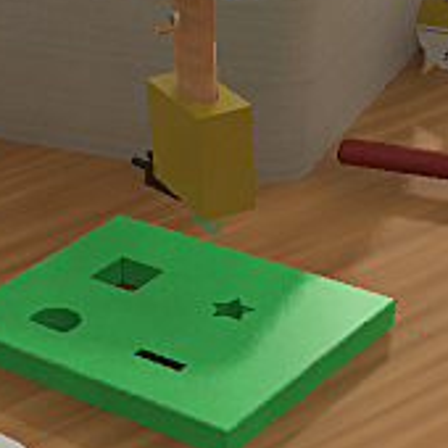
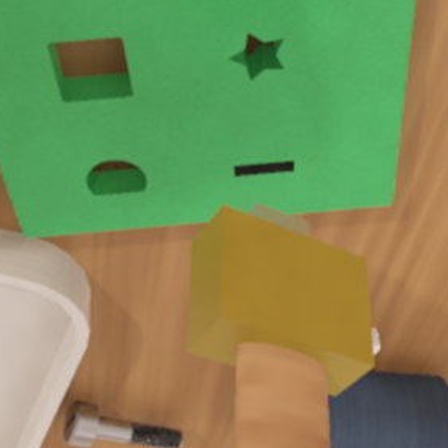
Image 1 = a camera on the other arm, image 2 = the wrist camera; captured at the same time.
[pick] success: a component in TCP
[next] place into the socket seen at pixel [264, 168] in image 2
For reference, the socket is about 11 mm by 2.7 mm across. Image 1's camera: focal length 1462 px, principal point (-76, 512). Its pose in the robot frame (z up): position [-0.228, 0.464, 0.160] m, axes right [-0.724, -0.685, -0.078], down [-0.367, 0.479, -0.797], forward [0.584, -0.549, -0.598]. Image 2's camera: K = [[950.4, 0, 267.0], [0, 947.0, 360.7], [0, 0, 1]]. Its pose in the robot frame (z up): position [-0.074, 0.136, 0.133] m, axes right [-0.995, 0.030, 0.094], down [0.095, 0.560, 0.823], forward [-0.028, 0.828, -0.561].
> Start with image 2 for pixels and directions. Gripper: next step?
Tilt the component's rear end 5.1 degrees to the right, pivoting on its leading end. Turn it 32.3 degrees anticlockwise, as seen from its rear end. Move the component 1.5 mm to the left and 13.0 mm further from the camera. Then guide it straight in.
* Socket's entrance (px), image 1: (160, 359)
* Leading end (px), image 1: (205, 225)
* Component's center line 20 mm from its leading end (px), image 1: (199, 126)
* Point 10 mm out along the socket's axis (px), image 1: (161, 315)
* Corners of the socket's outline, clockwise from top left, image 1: (133, 354), (141, 348), (187, 365), (179, 371)
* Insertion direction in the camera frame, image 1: [0.08, 0.80, 0.60]
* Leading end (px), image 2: (279, 215)
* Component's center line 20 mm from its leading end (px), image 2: (281, 320)
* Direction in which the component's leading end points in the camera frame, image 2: [-0.01, -0.85, 0.53]
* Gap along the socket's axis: 23.8 mm
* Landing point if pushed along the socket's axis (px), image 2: (265, 112)
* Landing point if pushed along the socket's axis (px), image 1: (201, 333)

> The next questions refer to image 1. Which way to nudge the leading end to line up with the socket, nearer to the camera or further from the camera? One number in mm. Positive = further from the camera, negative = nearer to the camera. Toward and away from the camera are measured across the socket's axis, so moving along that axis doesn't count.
-10.5

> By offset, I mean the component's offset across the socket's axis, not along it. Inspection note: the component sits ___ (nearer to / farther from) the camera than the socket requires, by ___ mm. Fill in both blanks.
Farther from, 10.5 mm
